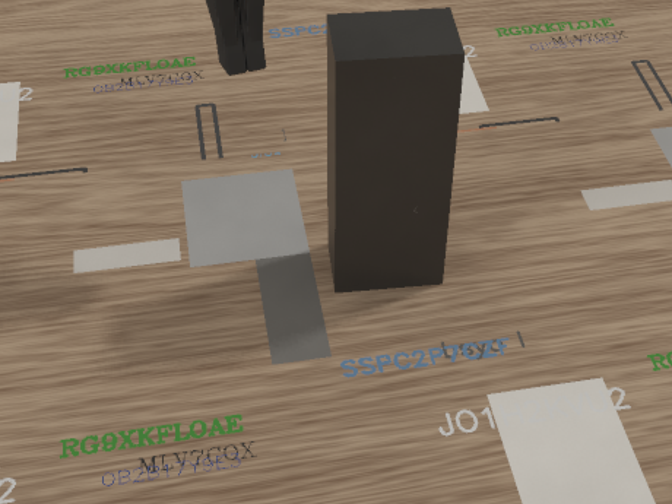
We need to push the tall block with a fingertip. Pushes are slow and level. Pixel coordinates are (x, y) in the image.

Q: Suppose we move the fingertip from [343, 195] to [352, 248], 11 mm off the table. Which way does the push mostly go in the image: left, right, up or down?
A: down

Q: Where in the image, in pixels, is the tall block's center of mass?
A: [388, 159]

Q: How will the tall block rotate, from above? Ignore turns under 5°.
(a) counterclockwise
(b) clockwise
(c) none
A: a
